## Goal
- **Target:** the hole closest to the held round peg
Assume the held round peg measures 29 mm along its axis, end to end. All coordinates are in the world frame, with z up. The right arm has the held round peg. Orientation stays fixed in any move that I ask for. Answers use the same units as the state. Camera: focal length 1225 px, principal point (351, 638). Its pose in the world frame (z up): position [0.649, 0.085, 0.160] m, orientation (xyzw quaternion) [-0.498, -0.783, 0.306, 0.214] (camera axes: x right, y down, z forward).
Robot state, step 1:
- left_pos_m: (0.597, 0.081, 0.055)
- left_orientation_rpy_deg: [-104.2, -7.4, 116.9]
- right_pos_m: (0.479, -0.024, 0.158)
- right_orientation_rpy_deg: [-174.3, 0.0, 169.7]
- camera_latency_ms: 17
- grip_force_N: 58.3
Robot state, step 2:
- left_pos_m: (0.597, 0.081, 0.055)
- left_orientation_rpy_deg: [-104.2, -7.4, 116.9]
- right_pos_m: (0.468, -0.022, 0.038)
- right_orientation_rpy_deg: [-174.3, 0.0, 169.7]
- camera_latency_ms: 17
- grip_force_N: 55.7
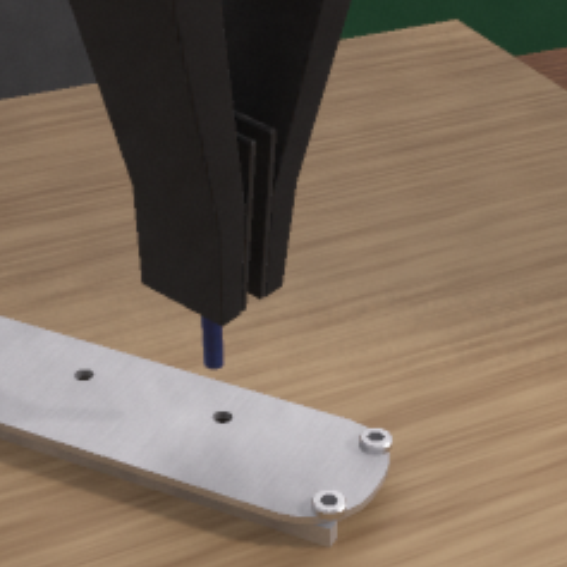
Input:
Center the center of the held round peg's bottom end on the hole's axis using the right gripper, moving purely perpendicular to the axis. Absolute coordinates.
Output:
(0.467, -0.021, 0.038)
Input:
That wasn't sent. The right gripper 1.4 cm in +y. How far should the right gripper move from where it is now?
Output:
(0.000, 0.014, 0.000)
